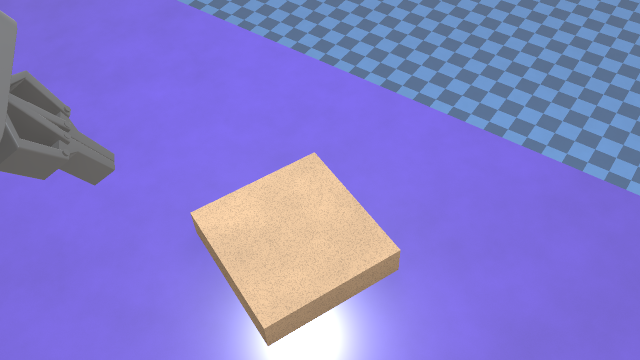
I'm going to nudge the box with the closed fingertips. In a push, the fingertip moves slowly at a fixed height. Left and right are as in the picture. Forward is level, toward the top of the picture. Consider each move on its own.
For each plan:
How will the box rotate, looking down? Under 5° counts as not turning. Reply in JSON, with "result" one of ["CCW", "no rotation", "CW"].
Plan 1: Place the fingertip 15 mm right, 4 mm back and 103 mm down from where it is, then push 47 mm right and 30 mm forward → {"result": "CW"}
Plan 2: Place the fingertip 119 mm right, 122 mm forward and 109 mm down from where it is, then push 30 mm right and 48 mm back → {"result": "CW"}
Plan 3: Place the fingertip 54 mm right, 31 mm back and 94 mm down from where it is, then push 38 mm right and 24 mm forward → {"result": "no rotation"}
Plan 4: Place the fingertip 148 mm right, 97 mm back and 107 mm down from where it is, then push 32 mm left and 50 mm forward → {"result": "CW"}
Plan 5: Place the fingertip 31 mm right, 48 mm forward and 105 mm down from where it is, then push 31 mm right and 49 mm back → {"result": "CCW"}
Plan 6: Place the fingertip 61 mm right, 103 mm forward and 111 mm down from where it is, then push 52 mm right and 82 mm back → {"result": "no rotation"}
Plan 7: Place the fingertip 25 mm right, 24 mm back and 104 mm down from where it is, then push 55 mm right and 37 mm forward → {"result": "CW"}
